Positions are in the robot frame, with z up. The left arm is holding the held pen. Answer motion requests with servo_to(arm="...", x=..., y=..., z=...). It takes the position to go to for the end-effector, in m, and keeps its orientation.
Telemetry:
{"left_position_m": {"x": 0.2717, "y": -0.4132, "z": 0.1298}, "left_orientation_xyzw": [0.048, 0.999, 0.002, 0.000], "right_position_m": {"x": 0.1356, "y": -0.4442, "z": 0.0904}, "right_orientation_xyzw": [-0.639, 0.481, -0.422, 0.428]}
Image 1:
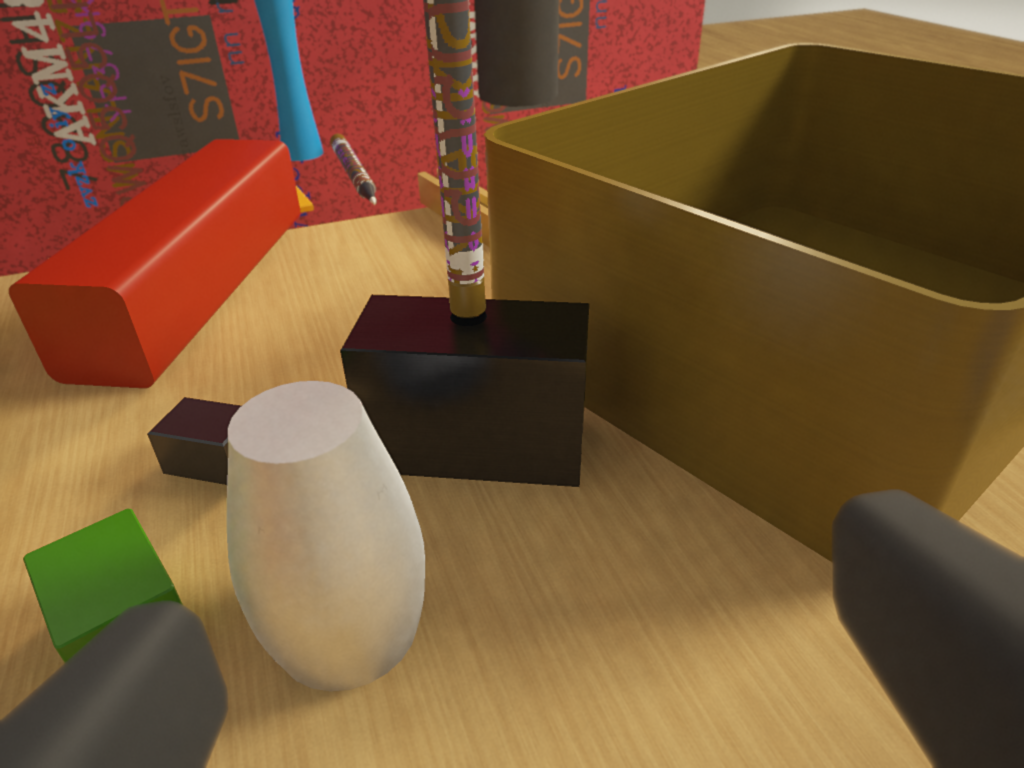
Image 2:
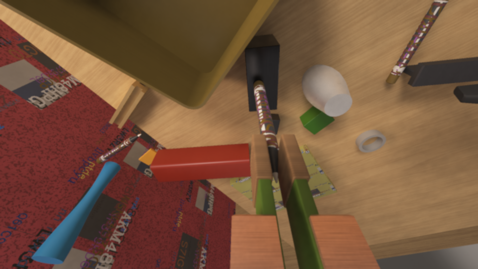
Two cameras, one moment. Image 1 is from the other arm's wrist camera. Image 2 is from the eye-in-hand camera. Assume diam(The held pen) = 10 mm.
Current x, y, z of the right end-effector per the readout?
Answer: {"x": 0.1356, "y": -0.4442, "z": 0.0904}
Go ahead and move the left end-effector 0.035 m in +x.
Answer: servo_to(arm="left", x=0.3067, y=-0.4132, z=0.1298)
